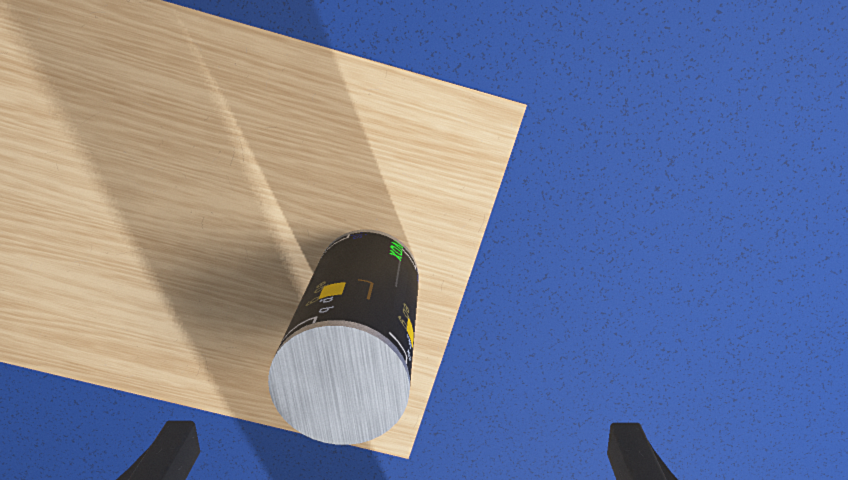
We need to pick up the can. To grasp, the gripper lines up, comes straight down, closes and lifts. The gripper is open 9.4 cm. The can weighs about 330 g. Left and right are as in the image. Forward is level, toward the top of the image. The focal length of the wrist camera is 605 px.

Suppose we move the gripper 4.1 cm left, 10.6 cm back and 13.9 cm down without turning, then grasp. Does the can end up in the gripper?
No
